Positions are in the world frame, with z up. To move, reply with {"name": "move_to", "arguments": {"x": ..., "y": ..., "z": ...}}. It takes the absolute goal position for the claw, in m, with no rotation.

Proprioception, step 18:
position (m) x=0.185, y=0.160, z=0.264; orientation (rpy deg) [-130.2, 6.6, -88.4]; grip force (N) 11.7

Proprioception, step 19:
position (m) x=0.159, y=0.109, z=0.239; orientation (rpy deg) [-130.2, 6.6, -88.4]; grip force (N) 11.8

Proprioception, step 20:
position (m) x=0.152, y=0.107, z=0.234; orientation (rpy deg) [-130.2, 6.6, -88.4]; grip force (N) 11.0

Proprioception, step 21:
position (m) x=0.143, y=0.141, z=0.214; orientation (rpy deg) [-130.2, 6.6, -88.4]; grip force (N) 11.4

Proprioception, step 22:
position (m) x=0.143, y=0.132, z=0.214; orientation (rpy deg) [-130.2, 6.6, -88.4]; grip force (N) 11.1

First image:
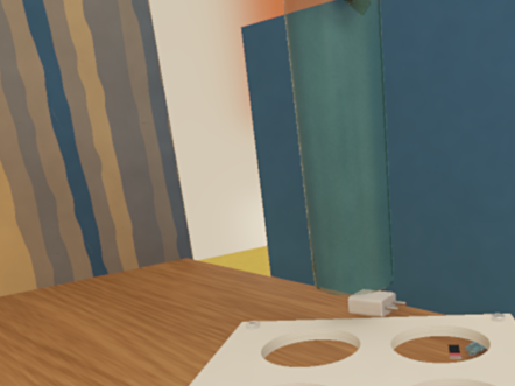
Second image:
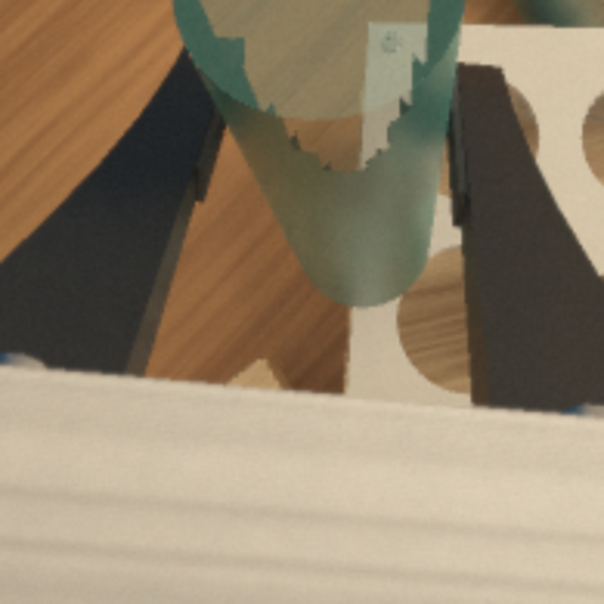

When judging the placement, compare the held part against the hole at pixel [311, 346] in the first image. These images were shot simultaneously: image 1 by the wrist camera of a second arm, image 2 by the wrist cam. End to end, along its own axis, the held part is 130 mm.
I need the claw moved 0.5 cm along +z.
{"name": "move_to", "arguments": {"x": 0.143, "y": 0.132, "z": 0.219}}
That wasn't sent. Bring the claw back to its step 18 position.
{"name": "move_to", "arguments": {"x": 0.185, "y": 0.160, "z": 0.264}}
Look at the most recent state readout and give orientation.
[-130.2, 6.6, -88.4]
